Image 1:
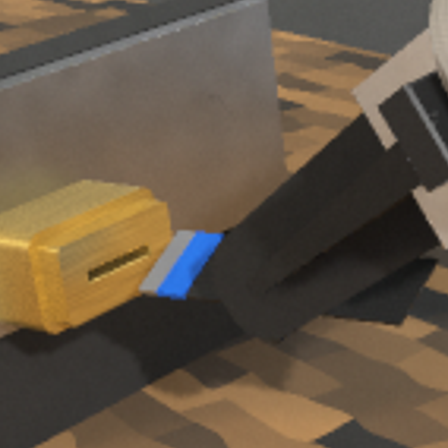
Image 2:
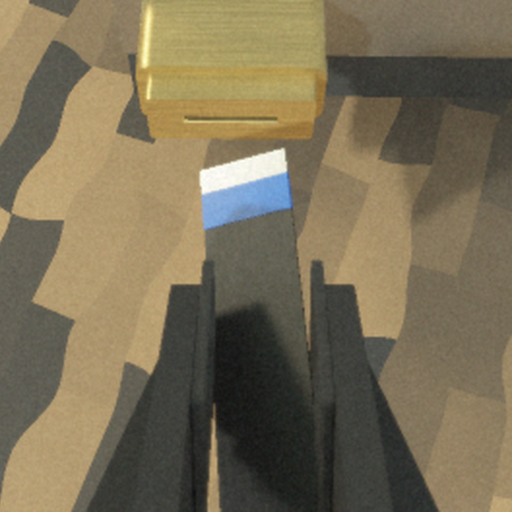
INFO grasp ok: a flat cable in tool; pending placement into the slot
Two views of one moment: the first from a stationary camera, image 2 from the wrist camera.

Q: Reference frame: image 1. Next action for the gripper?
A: Swing the flat cable's back end 2.0° down in the image and 4.9° towards the camera, pivoting on its tip. Roll it 24.1° clockwise, as seen from its back end. Move the flat cable 1.4 mm down in the image and 1.7 mm towards the camera. Then guide it straight in.
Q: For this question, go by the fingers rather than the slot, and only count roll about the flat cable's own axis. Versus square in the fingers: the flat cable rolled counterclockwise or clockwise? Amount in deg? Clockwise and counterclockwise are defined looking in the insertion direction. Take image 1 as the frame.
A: Counterclockwise, 23.0°
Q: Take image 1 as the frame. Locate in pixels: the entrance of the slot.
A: [120, 262]
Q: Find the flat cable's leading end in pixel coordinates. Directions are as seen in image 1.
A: [159, 261]
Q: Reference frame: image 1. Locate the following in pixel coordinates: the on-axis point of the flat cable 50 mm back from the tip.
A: [402, 290]
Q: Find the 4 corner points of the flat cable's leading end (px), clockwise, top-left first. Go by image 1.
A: [178, 229], [181, 234], [140, 293], [137, 289]
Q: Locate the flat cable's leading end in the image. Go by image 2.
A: [242, 161]
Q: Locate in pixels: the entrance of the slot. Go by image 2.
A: [231, 119]
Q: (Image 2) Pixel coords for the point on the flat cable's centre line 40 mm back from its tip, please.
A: [265, 425]
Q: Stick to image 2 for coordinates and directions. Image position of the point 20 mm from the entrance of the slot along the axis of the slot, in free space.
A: [228, 233]
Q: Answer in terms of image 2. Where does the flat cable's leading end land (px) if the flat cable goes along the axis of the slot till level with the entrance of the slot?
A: [243, 118]
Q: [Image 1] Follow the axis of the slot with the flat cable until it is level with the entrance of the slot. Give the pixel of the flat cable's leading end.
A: [127, 256]
